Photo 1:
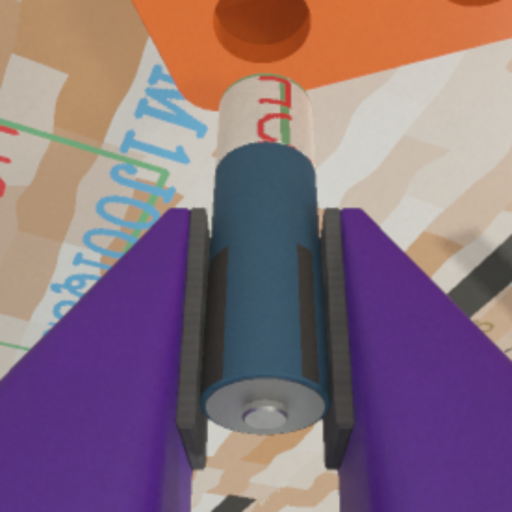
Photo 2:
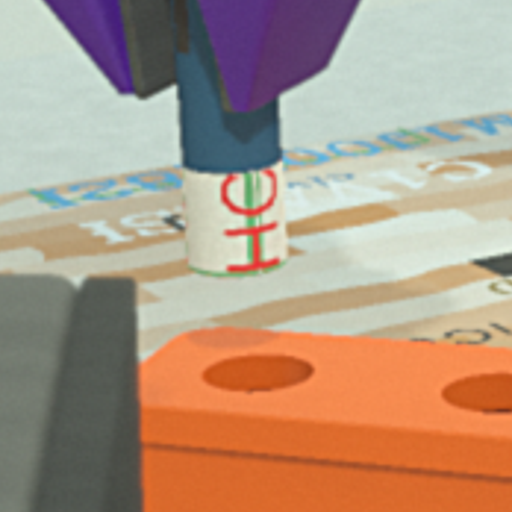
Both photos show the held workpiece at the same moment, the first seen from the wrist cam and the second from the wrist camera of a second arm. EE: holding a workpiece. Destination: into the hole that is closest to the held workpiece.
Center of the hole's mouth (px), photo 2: [257, 372]
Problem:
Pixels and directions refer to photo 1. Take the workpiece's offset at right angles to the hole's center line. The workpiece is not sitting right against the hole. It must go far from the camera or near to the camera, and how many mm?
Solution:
Near to the camera, by 3.9 mm.
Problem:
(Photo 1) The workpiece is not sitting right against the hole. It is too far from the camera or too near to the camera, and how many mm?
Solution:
Too far from the camera, by 3.9 mm.
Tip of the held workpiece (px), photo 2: [237, 264]
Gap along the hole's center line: 17.5 mm
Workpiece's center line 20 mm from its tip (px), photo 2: [229, 128]
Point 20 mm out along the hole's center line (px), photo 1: [261, 99]
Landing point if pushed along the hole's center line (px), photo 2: [243, 381]
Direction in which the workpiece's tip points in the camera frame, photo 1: [0.00, -0.73, 0.68]
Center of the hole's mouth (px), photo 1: [261, 23]
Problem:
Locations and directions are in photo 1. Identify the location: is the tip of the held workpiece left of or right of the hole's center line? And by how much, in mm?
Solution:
Right, 0.6 mm
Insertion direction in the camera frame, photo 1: [0.00, -0.73, 0.68]
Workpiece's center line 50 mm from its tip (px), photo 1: [265, 408]
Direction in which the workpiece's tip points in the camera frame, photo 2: [0.05, 0.97, 0.23]
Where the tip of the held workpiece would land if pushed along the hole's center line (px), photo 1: [265, 42]
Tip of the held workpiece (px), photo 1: [265, 108]
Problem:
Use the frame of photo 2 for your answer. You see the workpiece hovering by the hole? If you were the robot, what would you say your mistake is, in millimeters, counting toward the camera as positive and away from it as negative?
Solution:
+3.3 mm
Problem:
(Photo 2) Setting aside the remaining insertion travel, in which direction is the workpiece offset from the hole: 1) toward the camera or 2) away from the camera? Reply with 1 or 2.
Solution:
1
